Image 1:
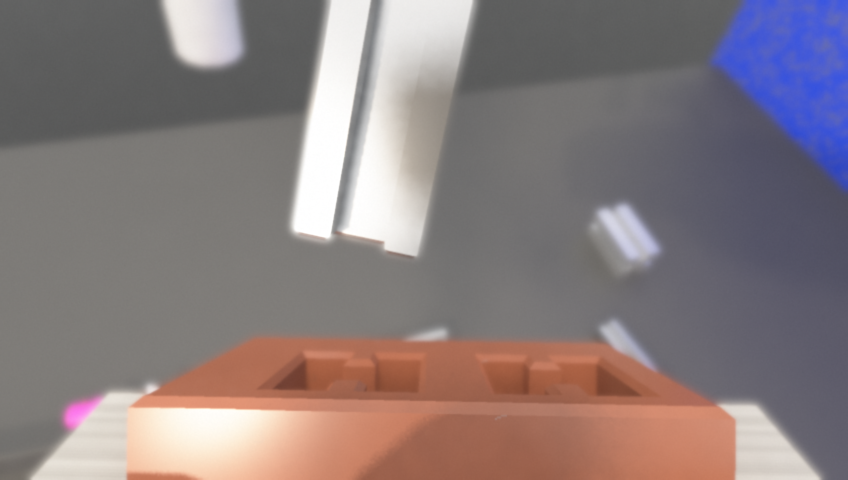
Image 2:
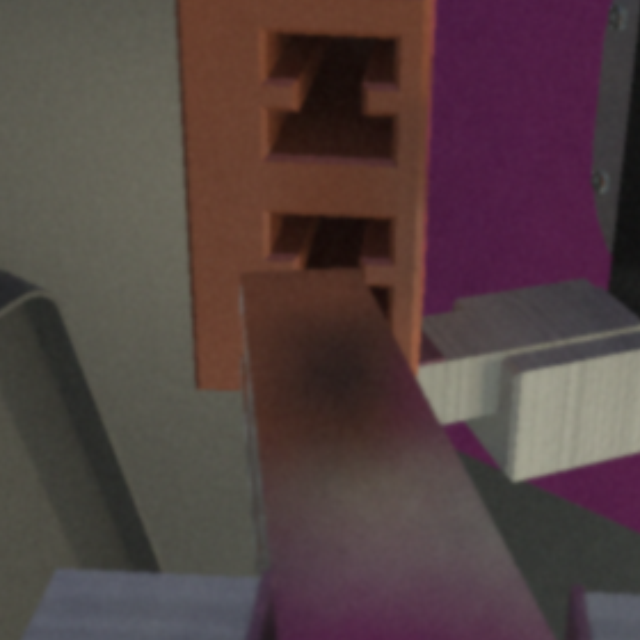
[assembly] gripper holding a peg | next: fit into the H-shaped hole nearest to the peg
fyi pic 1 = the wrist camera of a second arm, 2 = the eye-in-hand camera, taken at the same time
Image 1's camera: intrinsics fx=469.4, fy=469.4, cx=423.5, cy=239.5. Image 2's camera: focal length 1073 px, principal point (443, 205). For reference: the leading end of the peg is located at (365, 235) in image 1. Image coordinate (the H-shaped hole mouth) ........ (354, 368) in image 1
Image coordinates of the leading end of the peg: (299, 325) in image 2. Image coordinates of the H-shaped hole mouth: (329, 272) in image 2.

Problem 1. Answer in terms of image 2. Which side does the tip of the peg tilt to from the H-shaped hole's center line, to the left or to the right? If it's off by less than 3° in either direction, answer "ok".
Left
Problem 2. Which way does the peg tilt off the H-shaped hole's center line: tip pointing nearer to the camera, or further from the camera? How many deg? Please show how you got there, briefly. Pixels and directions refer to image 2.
Tip at (299, 325)
50 mm back along its center line: (344, 495)
If it were straight, that would be at (222, 595)
The difference has a component of 107.9 px nearer to the camera
At about 8.87 px/mm, that's 107.9 / 8.87 = 12.2 mm
Its tail end leans asin(12.2 / 50) = 14° that way, so its tip points further from the camera
=> 14° further
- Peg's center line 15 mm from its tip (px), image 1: (386, 128)
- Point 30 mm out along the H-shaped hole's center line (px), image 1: (357, 149)
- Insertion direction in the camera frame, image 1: [-0.01, 1.00, -0.01]
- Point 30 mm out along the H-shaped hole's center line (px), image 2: (301, 379)
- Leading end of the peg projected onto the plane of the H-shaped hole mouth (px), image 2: (316, 266)
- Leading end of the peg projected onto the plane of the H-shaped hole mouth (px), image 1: (363, 365)
